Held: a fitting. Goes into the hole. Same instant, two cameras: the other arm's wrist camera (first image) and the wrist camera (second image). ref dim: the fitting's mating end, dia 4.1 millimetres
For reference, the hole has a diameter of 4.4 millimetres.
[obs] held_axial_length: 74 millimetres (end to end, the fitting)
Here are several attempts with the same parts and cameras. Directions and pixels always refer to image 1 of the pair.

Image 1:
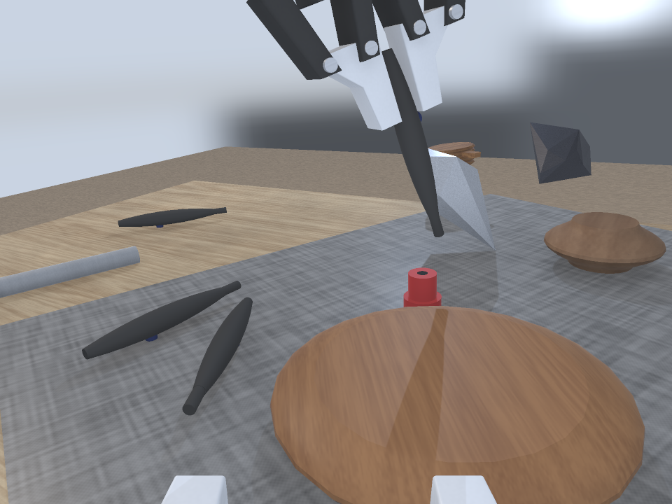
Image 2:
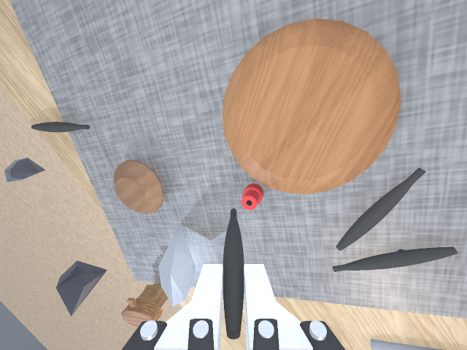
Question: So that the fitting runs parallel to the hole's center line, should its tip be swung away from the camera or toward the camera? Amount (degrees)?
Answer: Toward, 8.7°

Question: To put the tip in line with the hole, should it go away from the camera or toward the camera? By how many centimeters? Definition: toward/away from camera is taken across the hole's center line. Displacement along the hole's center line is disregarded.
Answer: Toward, 0.3 cm

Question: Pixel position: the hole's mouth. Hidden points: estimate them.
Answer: [422, 273]

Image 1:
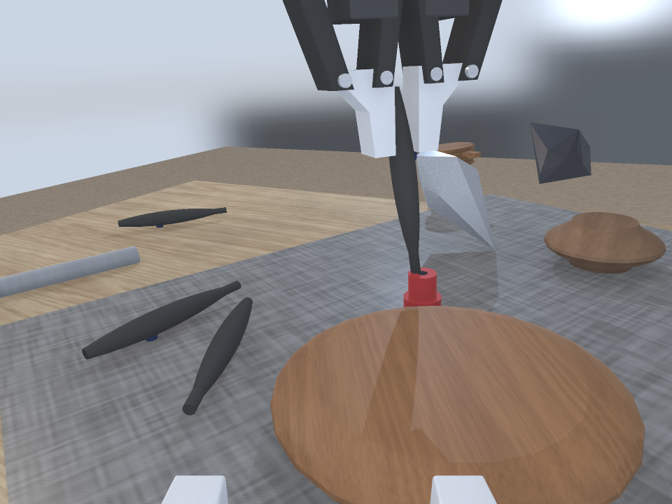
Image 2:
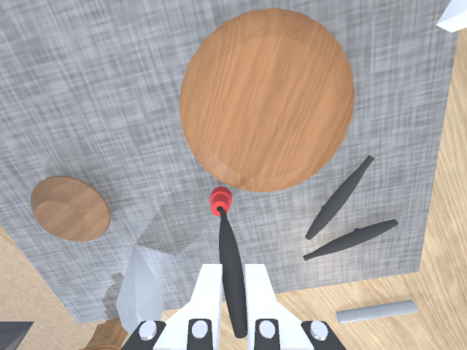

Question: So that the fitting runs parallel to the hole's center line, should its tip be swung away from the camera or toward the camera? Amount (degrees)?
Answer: Toward, 4.2°

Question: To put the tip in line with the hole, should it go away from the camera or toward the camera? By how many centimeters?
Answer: Toward, 0.1 cm

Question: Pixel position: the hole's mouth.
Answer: [422, 273]

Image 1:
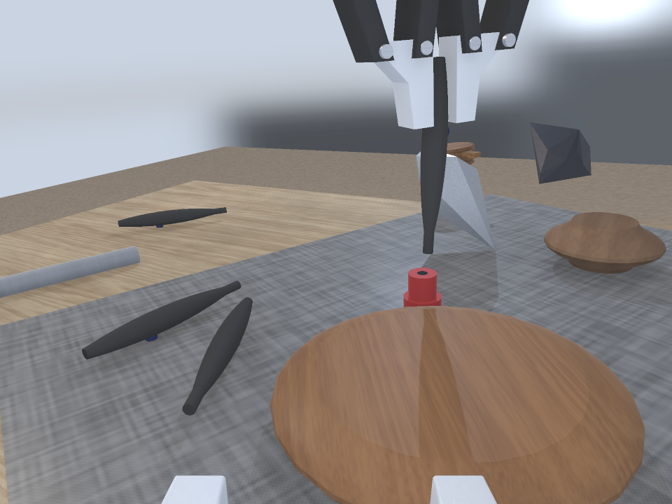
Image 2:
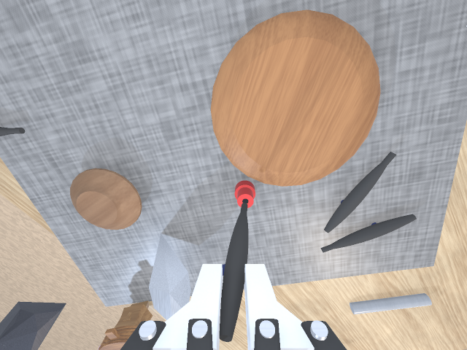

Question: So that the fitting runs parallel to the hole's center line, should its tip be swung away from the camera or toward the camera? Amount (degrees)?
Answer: Away, 6.7°

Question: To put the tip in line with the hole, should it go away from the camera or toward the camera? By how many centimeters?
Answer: Away, 0.2 cm

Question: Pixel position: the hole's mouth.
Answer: [422, 273]
